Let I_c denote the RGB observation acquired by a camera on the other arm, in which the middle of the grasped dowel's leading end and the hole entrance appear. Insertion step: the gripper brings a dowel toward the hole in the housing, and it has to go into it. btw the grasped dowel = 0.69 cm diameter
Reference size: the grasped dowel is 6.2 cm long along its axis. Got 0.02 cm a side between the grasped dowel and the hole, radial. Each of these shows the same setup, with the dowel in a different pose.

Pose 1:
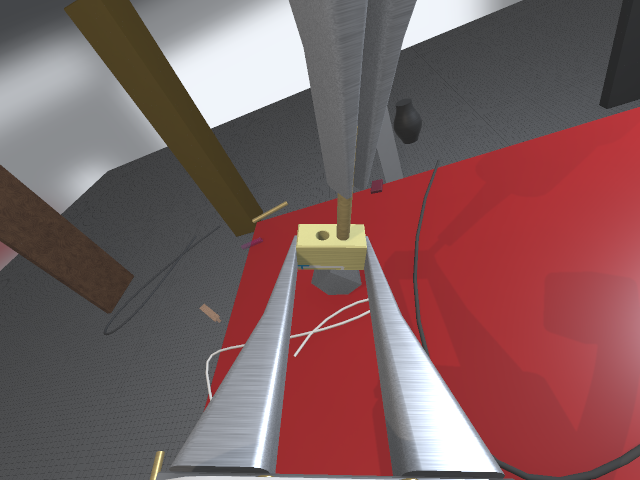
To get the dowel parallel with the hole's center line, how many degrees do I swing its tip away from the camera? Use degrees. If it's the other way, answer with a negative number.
-5.1

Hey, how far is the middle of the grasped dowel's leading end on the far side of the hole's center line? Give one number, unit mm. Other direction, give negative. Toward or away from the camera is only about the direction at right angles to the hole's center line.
-2.0
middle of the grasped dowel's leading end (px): (343, 235)

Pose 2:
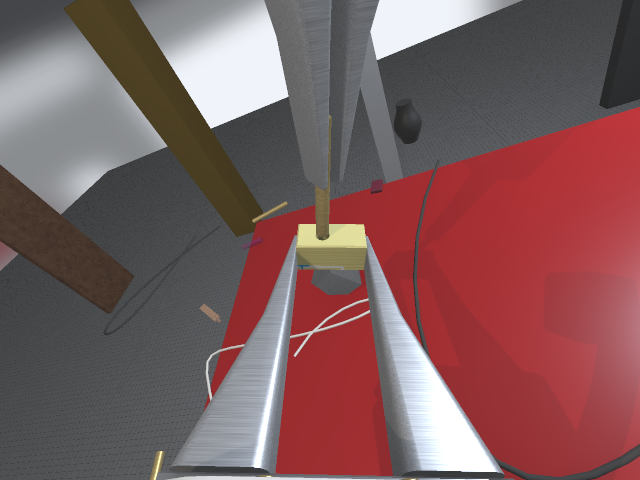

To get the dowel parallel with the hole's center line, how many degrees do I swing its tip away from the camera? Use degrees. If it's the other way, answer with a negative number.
0.0

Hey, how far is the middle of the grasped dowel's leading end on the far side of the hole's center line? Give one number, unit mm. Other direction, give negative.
0.0
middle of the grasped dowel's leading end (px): (322, 232)

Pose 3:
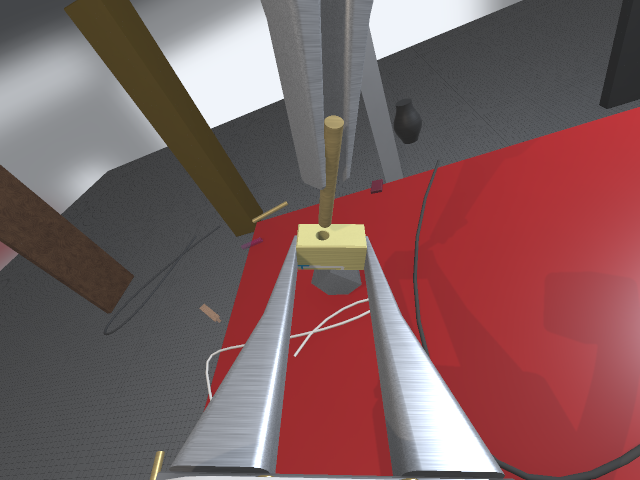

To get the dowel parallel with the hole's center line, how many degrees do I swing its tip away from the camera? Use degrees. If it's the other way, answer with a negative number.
-14.3

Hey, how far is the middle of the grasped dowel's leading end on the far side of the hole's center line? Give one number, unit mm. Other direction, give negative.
1.2
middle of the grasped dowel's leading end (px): (324, 222)

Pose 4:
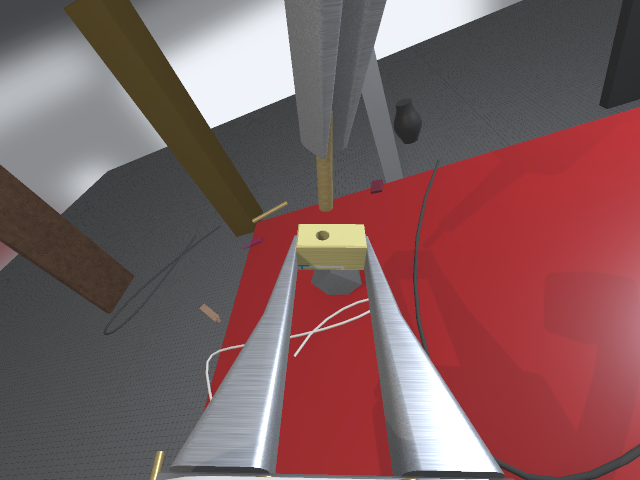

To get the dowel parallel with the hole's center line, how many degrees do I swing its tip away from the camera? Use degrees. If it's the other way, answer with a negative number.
-3.9

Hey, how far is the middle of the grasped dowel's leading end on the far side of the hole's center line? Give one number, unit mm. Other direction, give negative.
-1.7
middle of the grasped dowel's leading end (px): (325, 206)

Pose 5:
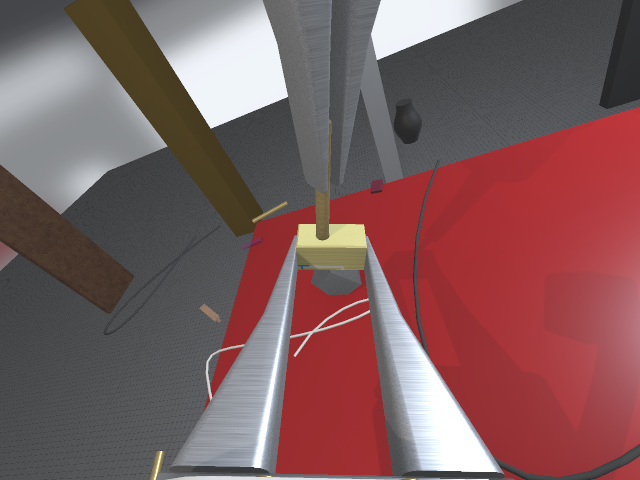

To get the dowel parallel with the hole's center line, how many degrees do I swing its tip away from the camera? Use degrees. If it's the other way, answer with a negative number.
0.0

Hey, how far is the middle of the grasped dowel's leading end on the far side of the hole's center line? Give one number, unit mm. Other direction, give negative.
-0.1
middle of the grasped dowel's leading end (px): (322, 235)

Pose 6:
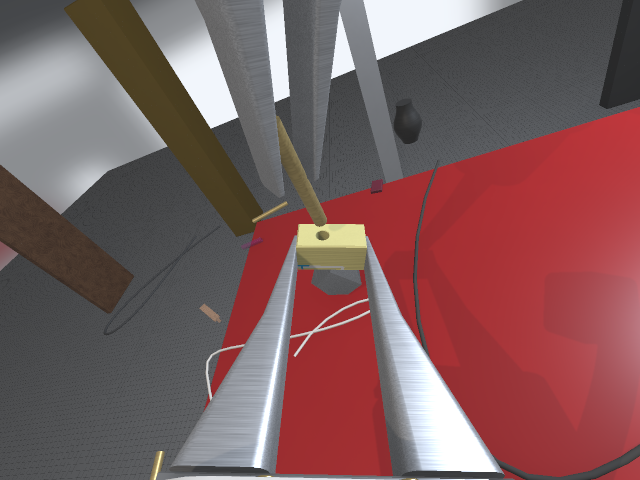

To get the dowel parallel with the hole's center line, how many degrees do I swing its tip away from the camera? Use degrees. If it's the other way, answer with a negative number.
-14.2

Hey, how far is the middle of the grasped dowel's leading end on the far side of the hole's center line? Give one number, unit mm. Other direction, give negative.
-0.9
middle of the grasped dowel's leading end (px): (320, 221)

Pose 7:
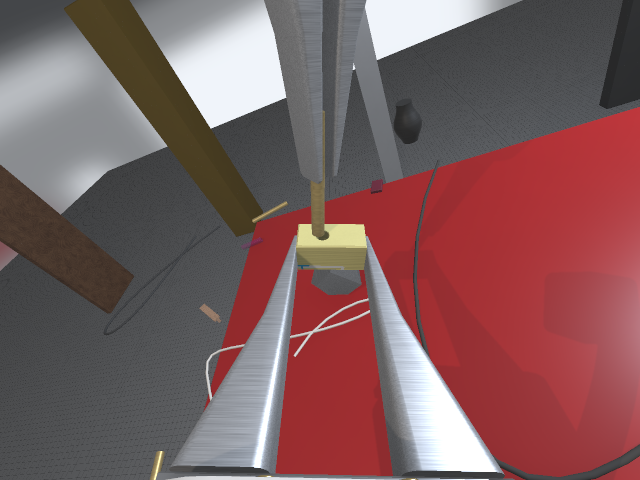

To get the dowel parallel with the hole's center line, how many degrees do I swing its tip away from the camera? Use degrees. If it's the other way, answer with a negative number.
8.7

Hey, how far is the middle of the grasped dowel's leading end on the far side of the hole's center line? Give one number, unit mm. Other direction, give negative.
0.8
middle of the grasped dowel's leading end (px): (318, 233)

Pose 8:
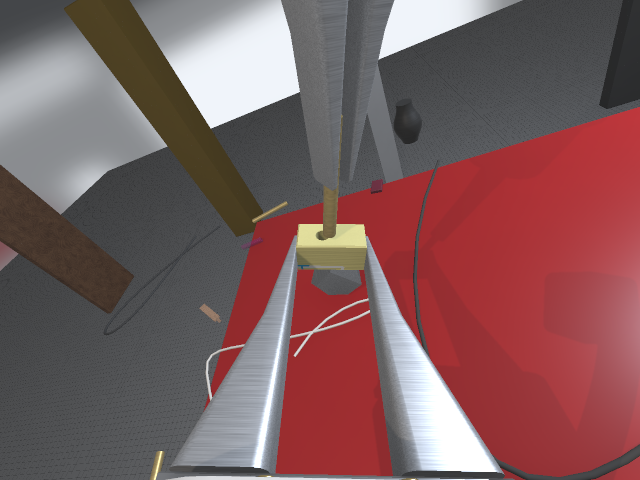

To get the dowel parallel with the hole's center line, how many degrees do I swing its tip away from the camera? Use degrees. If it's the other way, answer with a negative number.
0.5

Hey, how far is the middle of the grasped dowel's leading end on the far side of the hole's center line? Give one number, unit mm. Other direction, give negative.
-1.7
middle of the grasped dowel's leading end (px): (329, 233)
